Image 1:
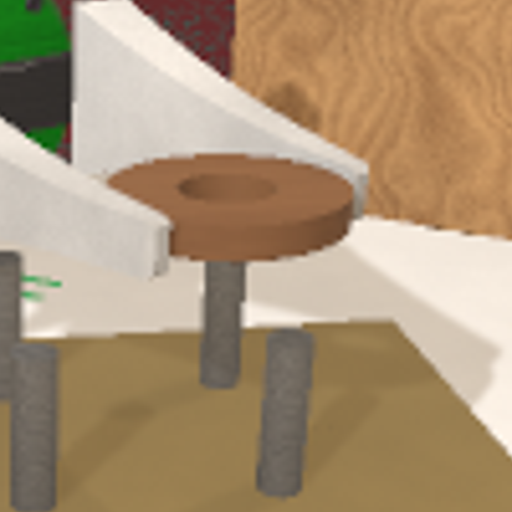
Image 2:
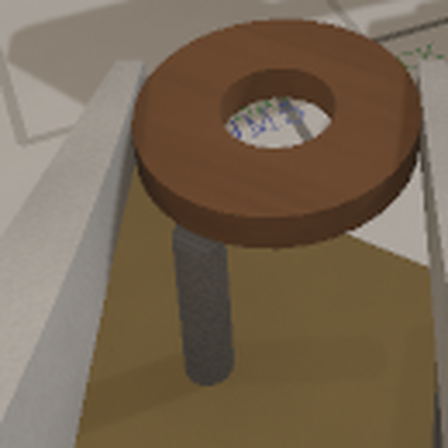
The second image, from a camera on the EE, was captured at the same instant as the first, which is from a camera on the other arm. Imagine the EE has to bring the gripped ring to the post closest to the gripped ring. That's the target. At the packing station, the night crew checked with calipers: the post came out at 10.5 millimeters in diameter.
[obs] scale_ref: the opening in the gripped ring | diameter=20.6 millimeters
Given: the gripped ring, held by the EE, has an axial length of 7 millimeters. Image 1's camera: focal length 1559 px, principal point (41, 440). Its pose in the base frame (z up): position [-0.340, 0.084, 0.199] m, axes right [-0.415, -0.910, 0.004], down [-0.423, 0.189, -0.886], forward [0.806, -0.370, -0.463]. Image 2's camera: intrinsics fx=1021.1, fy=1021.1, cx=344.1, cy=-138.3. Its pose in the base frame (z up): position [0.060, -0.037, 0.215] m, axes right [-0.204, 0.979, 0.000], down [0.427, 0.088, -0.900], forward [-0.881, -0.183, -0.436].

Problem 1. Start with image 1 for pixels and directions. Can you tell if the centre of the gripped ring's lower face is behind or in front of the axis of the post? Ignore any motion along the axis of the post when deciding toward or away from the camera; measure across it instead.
in front

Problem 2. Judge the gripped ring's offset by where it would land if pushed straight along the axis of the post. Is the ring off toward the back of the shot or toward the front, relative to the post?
Toward the front

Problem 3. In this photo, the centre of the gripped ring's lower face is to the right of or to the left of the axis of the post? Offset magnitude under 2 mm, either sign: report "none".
left

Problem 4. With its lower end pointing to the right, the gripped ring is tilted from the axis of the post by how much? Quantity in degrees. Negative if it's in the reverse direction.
1

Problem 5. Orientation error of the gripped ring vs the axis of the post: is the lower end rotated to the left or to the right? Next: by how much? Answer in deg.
right, 1 deg

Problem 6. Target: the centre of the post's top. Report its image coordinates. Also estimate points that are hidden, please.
(291, 337)

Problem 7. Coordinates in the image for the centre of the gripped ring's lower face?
(226, 221)

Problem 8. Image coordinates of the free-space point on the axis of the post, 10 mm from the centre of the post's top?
(295, 295)

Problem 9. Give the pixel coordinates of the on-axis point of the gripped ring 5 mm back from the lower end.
(227, 198)

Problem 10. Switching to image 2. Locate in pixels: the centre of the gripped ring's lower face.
(278, 136)

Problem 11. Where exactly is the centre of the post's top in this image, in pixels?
(198, 233)

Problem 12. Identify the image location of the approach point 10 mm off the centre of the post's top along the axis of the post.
(195, 195)

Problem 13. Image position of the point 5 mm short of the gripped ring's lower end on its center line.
(278, 115)

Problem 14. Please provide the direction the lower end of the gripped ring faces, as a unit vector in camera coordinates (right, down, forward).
[0.00, 0.88, 0.47]

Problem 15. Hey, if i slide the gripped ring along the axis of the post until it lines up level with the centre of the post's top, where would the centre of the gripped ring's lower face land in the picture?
(283, 253)

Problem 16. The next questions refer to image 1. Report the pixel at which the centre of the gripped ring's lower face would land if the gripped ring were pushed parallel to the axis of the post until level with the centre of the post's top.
(218, 348)

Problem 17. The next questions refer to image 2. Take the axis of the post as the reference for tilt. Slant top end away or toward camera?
away

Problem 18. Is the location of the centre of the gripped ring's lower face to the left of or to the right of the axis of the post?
right
